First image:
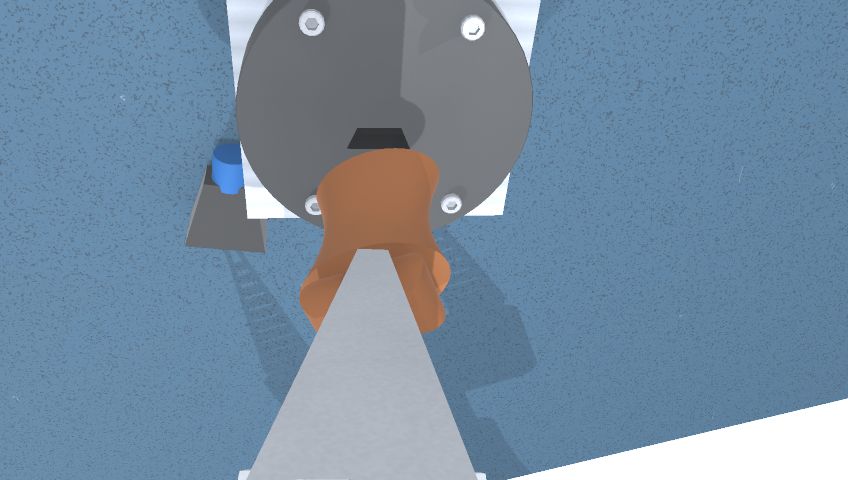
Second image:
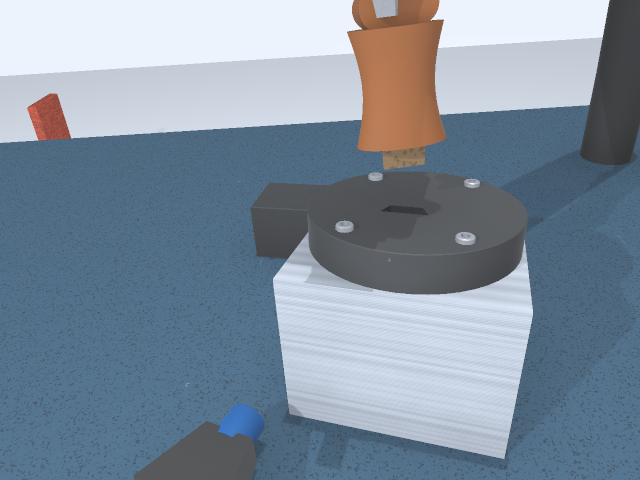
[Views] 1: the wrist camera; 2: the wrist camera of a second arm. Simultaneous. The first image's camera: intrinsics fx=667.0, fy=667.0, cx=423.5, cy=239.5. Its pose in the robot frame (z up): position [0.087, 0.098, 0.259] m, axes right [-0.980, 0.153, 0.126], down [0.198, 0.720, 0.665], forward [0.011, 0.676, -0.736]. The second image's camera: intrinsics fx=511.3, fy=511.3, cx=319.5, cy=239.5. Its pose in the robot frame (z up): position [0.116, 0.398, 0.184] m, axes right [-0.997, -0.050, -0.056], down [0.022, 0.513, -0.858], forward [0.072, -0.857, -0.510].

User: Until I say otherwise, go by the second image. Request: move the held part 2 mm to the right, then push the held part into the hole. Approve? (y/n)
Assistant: No. Tilt the held part's tail end 5.3 degrees to the right, pivoting on its tip. Turn it 22.8 degrees clockwise, as seen from its tail end. Then make that move, and push it straight in.
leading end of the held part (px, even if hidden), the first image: [378, 169]
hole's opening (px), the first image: [379, 138]
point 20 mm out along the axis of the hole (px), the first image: [384, 172]
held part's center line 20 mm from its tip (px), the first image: [376, 208]
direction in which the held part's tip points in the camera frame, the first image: [-0.04, -0.59, 0.81]
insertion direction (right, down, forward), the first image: [-0.13, -0.60, 0.79]
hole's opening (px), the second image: [405, 209]
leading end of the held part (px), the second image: [402, 165]
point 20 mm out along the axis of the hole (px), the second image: [407, 162]
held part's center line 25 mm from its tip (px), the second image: [399, 100]
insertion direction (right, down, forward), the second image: [0.03, 0.90, 0.44]
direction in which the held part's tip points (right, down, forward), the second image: [0.12, 0.91, 0.40]
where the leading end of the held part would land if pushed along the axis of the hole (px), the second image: [401, 209]
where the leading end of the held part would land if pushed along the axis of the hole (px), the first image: [373, 138]
